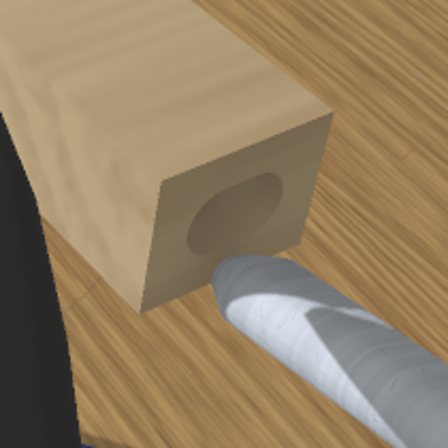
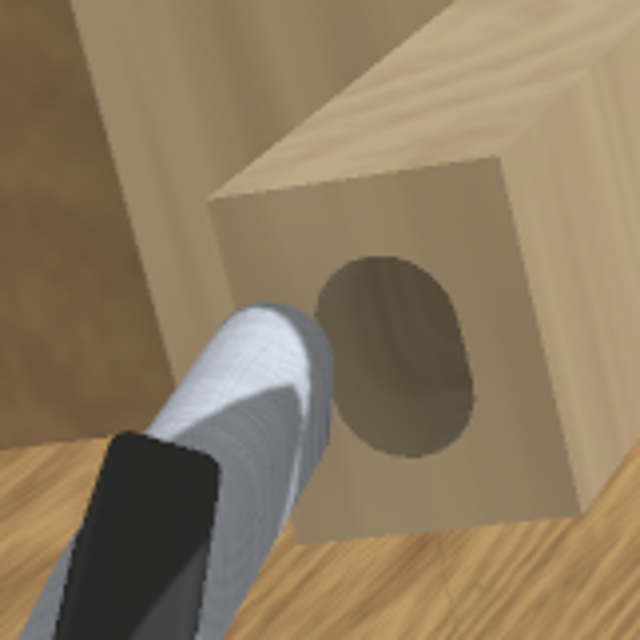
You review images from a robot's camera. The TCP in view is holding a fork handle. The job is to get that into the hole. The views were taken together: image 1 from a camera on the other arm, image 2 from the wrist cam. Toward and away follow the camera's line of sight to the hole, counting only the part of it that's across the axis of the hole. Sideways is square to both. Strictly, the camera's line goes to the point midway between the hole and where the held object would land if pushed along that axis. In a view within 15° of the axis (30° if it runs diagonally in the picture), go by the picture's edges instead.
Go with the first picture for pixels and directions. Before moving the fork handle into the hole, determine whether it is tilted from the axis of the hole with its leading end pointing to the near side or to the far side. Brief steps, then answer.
If it were straight, the fork handle would be seen about 60° from end-on
It's seen about 53° from end-on
Its back end leans 60 - 53 = 7° to the near side, so its leading end points to the far side
So: far side
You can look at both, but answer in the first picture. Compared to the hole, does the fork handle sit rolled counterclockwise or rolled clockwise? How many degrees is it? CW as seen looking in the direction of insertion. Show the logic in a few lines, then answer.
Across its leading end, its midline runs from (229, 291) to (241, 255)
Matched to the hole, that would run from (234, 289) to (236, 256)
So it's rolled about 17° clockwise
So: clockwise, 17 degrees
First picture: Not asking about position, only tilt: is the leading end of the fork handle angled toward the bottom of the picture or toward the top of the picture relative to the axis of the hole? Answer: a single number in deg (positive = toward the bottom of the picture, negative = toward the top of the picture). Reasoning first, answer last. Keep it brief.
Leading end at (235, 273)
20 mm back along its center line: (368, 367)
If it were straight, that would be at (363, 392)
The difference has a component of 21.6 px toward the top of the picture
At about 10.1 px/mm, that's 21.6 / 10.1 = 2.1 mm
Its back end leans asin(2.1 / 20) = 6° that way, so its leading end points toward the bottom of the picture
So: 6
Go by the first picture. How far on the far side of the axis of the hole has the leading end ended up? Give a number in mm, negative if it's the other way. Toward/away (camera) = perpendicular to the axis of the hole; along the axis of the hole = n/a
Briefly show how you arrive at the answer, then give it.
The first picture: leading end at (235, 273), hole at (235, 214)
The second picture: leading end at (283, 371), hole at (394, 358)
Let g be the gap along the axis, d the offset away from the first picture's camera, and s the offset downward in the first picture
s ≈ 4.7 mm
In the first picture it looks 4.3 mm out along the axis: 0.86 g + 0.52 d - 0.01 s = 4.3
In the second picture it looks 5.3 mm out along the axis: 0.47 g + 0.88 d + 0.07 s = 5.3
Solving: g = 2.4 mm, d = 4.4 mm
So: 4.4
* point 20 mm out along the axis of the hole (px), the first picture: (365, 330)
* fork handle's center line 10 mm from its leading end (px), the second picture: (250, 424)
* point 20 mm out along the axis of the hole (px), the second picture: (279, 477)
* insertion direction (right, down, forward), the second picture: [0.31, -0.42, 0.85]
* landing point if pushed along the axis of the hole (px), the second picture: (298, 357)
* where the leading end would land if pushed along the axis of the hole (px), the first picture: (220, 259)
